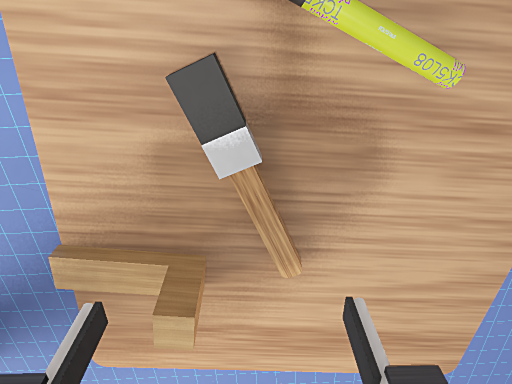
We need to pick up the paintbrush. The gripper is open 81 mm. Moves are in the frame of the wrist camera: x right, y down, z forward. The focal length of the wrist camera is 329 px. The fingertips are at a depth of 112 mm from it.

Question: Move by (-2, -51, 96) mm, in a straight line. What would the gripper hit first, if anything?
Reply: Nothing

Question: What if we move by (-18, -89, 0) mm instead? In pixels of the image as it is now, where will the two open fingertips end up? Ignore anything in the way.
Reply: (54, 48) and (292, 45)

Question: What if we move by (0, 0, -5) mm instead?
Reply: (96, 317) and (346, 312)
